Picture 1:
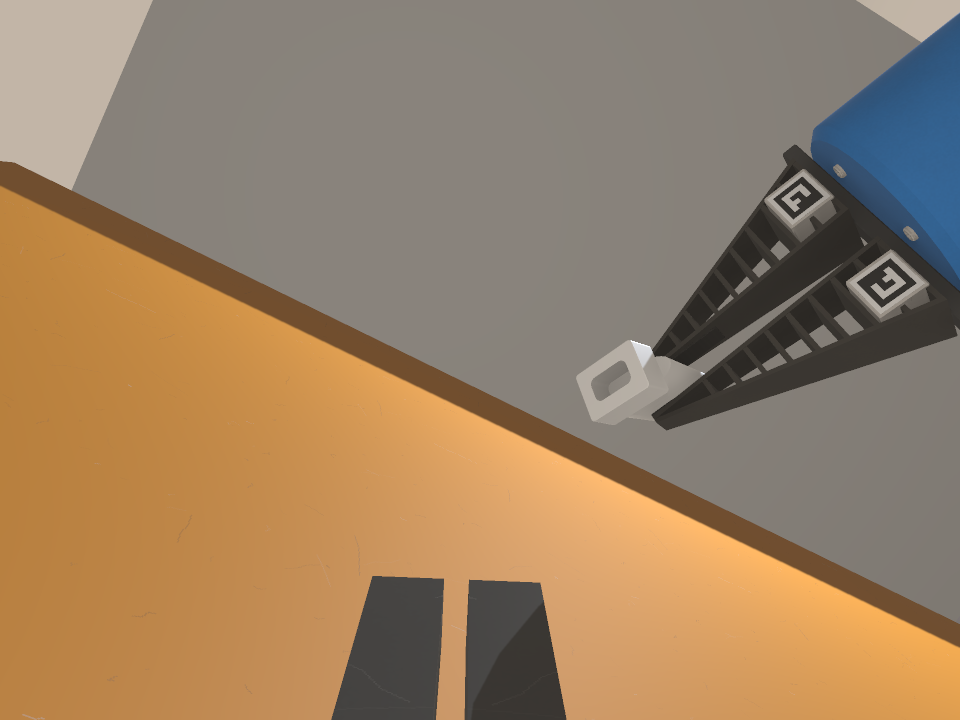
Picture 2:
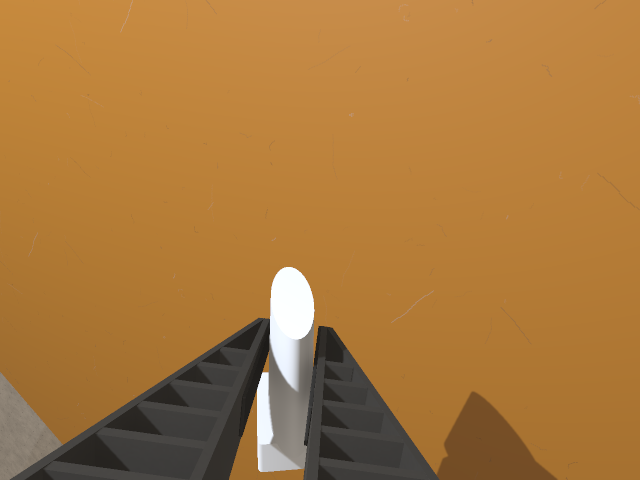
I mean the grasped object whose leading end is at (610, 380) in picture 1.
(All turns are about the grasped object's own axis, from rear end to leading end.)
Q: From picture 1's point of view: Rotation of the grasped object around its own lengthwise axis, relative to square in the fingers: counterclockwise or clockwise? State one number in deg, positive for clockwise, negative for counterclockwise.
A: 12

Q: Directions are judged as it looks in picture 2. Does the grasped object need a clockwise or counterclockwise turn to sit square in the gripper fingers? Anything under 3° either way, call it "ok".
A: Clockwise

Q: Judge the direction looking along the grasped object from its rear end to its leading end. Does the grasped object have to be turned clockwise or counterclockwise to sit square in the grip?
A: Clockwise

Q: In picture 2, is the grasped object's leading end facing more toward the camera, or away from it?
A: Away

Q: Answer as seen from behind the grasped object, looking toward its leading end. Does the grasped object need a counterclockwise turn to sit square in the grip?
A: No

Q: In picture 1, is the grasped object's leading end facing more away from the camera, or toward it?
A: Toward
